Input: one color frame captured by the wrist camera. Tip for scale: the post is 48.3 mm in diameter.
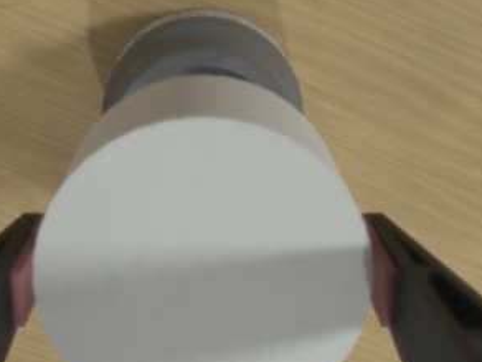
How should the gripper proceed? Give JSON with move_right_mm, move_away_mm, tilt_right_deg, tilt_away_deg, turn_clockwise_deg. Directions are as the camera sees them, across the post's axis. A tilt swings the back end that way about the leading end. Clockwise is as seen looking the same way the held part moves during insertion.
{"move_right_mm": 0.5, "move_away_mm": 0.1, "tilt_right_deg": 0, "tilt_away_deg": 0, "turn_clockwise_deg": 0}
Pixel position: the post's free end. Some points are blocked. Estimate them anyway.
(203, 144)
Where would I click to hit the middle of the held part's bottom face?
(202, 208)
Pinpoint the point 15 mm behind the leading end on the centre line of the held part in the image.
(202, 246)
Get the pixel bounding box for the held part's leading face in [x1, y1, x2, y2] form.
[65, 75, 339, 331]
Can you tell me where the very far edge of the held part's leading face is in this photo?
(205, 332)
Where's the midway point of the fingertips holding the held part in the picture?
(203, 236)
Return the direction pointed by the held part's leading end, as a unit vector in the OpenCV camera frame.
[0.00, -0.19, 0.98]
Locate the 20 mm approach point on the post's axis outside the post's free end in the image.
(204, 176)
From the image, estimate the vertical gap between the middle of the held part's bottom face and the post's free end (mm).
36.2
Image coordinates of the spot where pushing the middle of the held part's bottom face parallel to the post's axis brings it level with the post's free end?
(201, 144)
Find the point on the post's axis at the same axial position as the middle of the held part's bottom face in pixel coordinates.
(205, 208)
